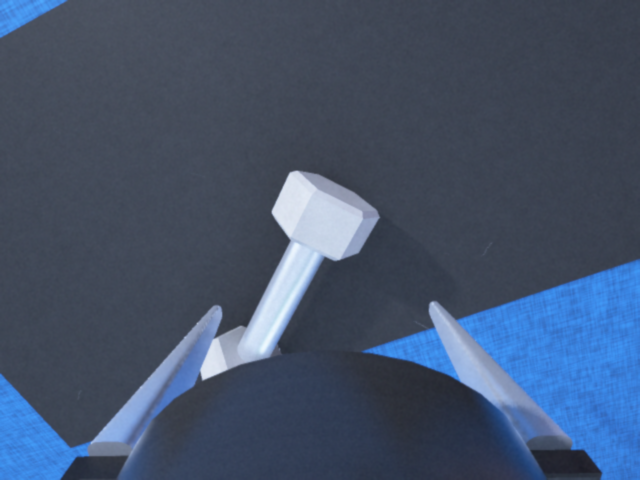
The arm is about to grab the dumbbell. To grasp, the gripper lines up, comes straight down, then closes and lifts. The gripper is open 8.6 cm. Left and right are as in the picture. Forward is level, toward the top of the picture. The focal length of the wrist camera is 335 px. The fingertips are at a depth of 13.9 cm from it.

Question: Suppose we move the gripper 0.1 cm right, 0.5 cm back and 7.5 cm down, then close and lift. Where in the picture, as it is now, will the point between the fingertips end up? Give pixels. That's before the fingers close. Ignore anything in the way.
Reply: (324, 251)

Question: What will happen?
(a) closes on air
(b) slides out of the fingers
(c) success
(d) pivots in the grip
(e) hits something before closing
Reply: b

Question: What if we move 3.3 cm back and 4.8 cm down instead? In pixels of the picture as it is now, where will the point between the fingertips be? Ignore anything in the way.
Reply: (323, 313)

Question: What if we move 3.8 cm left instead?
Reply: (232, 309)

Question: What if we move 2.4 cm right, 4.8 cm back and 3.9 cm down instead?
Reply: (365, 344)

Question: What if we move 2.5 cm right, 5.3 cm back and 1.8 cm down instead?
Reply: (371, 378)

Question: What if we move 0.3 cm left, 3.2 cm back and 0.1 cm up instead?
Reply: (317, 373)

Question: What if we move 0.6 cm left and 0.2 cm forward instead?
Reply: (309, 304)

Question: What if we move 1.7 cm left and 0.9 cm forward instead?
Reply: (282, 290)

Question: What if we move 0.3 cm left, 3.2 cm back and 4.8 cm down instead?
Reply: (319, 311)
